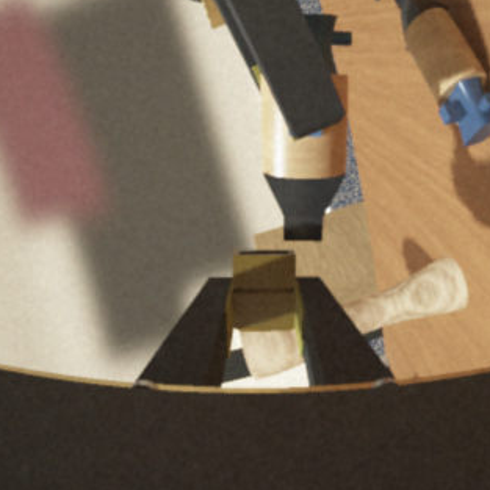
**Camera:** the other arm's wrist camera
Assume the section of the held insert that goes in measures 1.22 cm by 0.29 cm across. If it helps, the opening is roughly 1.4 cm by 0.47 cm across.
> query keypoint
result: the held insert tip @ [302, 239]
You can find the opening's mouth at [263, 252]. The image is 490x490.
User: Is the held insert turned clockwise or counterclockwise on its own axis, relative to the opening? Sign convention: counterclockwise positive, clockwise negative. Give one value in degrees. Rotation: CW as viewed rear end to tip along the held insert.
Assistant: -5

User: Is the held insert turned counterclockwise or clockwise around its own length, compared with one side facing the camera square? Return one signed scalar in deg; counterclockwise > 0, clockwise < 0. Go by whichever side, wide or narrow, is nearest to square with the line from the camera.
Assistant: 1

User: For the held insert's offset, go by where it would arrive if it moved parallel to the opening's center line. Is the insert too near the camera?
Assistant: No

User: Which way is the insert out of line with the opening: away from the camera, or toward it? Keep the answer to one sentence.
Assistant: It is out of line away from the camera.

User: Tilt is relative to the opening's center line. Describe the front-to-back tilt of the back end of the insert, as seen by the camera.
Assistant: Leaning toward the camera

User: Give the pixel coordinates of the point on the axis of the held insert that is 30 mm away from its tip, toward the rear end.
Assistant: [304, 144]

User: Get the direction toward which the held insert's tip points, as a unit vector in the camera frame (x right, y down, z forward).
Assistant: [0.02, 0.94, 0.35]

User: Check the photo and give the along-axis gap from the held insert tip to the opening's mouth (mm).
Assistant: 2.6 mm

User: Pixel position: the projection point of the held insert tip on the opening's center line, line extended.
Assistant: [263, 243]

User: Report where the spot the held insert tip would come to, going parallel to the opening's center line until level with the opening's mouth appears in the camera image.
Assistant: [302, 247]
